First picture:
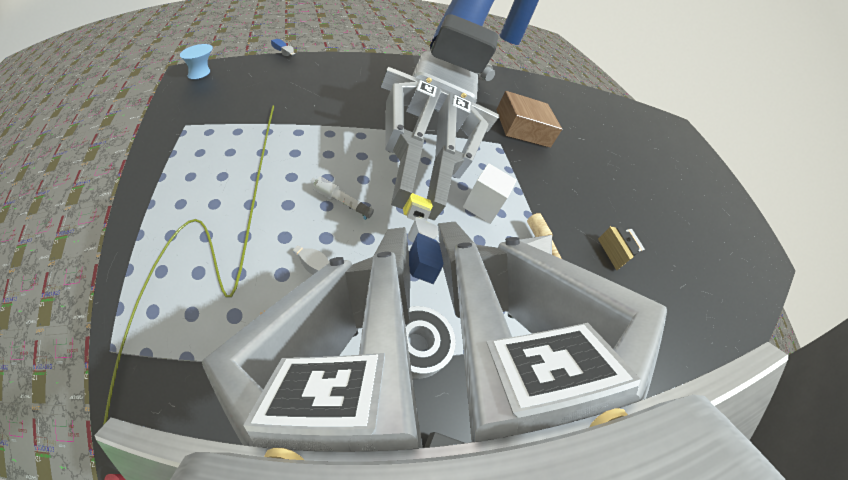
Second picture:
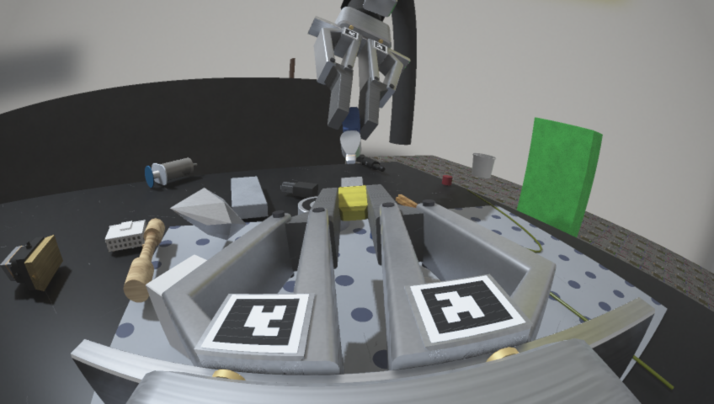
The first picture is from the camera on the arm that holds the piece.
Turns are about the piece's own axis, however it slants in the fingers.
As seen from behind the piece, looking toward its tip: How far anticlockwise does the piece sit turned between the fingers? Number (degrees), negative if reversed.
-31
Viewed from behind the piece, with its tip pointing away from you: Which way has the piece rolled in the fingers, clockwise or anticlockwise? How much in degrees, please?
clockwise, 31 deg
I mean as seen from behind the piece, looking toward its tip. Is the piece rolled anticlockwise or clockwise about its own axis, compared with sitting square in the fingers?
clockwise
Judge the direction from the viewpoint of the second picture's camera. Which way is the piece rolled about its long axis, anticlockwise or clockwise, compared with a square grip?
anticlockwise
